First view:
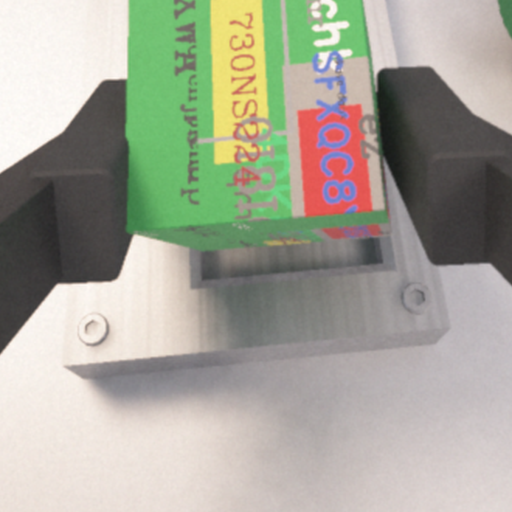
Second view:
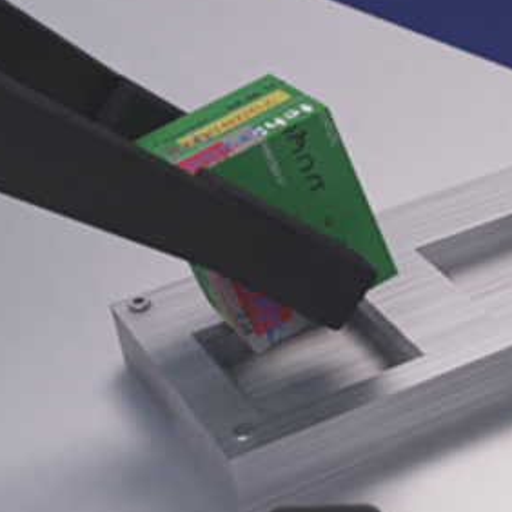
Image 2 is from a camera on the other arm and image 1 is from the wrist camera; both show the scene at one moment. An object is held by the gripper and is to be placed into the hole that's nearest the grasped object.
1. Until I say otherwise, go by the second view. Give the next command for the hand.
Swing the object's rear end 14° right and 6° towards the camera, pivoting on its lower end. Twist it 2° counterclockwise, as seen from its rear end. Shift the object 1 mm left and 1 mm away from the camera. Then slide it straight in.
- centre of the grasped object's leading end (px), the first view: [289, 148]
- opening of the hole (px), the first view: [284, 180]
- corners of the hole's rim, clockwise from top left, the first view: [196, 109], [358, 96], [384, 260], [200, 277]
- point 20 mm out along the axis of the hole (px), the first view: [284, 140]
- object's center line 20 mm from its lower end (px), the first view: [271, 124]
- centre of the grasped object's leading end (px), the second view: [300, 288]
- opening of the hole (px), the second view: [306, 344]
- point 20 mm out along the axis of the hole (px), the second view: [293, 269]
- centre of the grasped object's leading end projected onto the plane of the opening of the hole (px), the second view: [309, 345]
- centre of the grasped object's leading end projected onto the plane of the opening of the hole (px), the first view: [289, 178]
